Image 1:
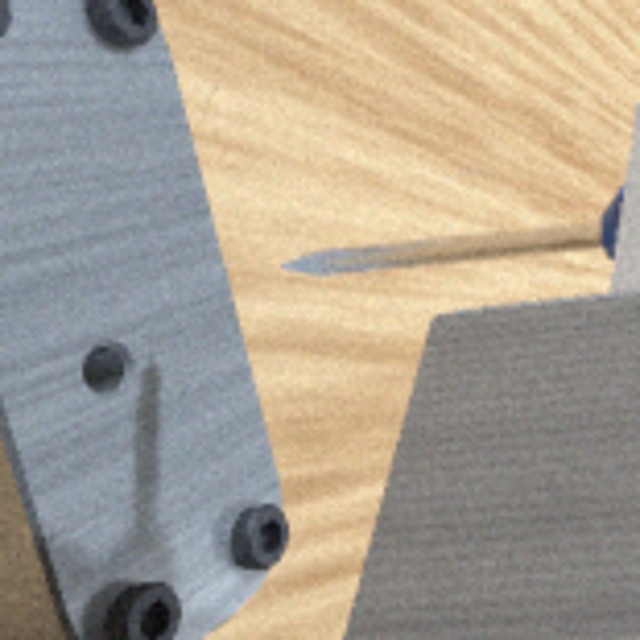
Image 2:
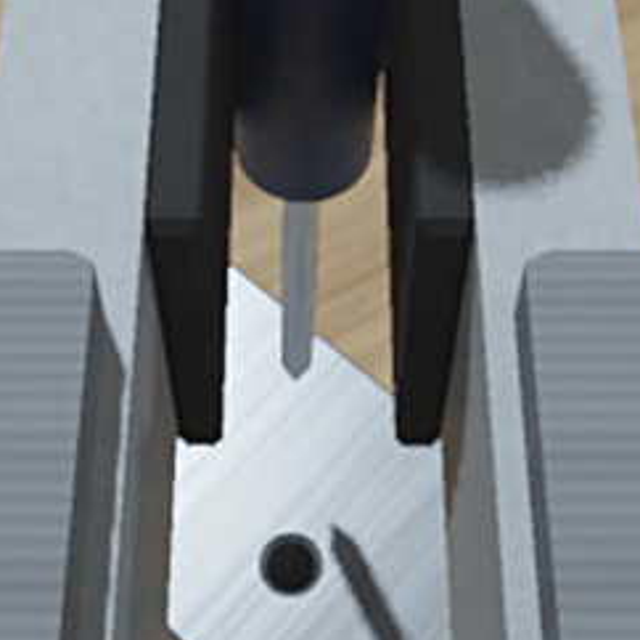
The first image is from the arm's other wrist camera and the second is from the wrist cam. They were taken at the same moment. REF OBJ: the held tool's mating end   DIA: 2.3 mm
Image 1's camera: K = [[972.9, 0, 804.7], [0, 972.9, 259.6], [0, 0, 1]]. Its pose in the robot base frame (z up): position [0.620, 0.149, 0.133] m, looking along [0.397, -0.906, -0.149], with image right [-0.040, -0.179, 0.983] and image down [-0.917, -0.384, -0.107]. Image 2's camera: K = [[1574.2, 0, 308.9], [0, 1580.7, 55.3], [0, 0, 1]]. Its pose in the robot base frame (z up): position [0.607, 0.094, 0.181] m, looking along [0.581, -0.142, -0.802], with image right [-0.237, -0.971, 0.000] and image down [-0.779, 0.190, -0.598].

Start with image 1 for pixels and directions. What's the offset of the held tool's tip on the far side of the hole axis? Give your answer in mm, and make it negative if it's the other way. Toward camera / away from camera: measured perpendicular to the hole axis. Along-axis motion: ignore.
6

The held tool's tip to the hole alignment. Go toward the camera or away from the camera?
Toward

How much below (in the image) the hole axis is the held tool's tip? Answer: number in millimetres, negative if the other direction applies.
-7

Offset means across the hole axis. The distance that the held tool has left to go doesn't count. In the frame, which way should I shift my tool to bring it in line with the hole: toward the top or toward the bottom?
bottom

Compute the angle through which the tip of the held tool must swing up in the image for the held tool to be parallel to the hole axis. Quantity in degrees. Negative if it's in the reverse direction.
-1
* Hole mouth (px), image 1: (109,369)
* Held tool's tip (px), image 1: (282,266)
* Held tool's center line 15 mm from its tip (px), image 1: (450,250)
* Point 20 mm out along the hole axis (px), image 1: (337,346)
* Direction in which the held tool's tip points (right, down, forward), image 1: [-0.99, 0.09, 0.13]
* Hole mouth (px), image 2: (290,564)
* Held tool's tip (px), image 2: (295,380)
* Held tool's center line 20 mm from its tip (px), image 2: (300,238)
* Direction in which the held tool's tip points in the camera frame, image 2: [-0.02, 0.59, 0.80]
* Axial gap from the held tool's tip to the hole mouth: 12 mm
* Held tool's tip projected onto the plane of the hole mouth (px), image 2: (296,447)
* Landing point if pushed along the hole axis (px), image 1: (158,281)

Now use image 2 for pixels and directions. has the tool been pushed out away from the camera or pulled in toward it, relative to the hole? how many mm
pushed out away from the camera, 9 mm

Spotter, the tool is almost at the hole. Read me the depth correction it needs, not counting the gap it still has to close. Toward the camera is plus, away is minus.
+9 mm
